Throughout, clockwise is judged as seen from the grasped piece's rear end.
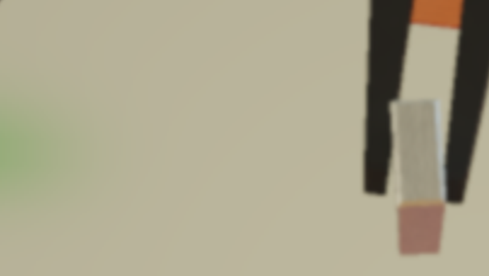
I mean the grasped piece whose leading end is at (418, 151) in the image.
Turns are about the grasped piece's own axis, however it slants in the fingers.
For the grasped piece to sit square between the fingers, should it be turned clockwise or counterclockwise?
counterclockwise
